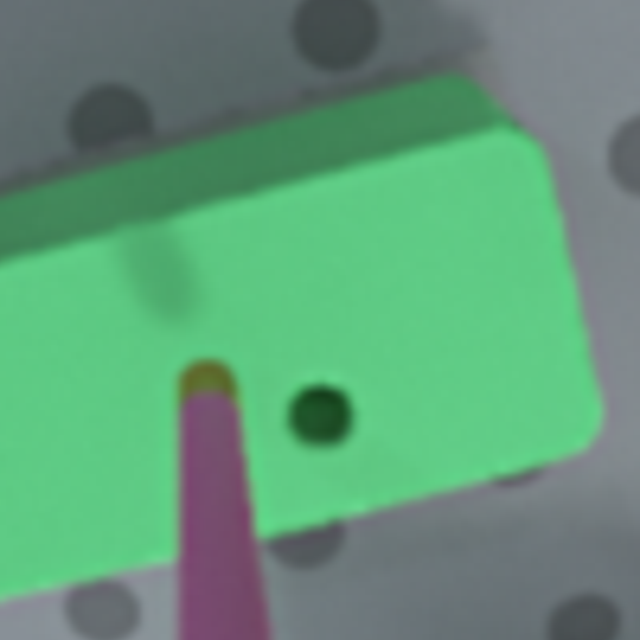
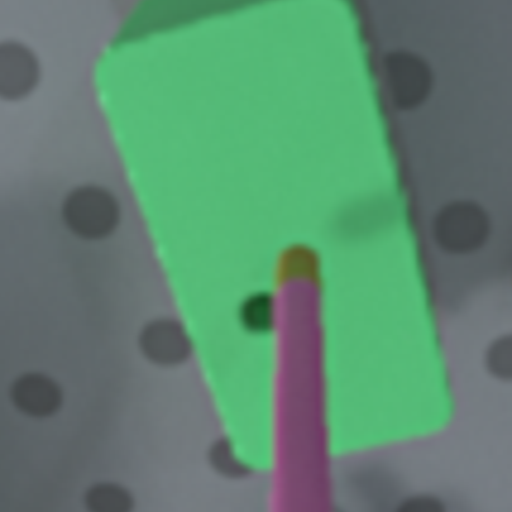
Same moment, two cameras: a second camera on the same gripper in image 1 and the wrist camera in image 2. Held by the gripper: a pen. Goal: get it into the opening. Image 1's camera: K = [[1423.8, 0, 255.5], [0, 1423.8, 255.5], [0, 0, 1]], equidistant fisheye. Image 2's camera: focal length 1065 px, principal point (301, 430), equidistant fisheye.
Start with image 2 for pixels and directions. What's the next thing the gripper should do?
Tilt the pen's back end 3 degrees closer to the camera, pivoting on its leading end. Shift the pen 5.8 mm left and 14.2 mm farther from the camera. Then push it straight in.
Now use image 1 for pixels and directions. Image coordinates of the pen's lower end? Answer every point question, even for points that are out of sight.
(206, 385)
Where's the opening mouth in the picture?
(320, 416)
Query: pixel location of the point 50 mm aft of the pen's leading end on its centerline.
(220, 579)
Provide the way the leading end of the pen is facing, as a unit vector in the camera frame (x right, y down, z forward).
[-0.06, -0.25, 0.97]
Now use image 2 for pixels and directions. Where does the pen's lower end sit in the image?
(298, 260)
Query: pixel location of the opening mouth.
(263, 314)
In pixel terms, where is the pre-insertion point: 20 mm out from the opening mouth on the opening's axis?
(260, 372)
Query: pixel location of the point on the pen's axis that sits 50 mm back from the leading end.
(301, 445)
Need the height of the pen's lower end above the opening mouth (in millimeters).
6.1 mm
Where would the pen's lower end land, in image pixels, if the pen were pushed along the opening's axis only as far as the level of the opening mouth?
(298, 245)
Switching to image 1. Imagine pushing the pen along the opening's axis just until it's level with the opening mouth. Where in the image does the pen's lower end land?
(208, 367)
